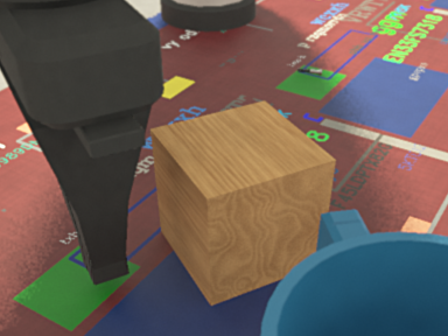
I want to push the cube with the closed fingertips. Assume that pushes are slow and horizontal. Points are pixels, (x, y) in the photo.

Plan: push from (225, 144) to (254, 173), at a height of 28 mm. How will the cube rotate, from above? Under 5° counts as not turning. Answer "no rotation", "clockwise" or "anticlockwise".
clockwise
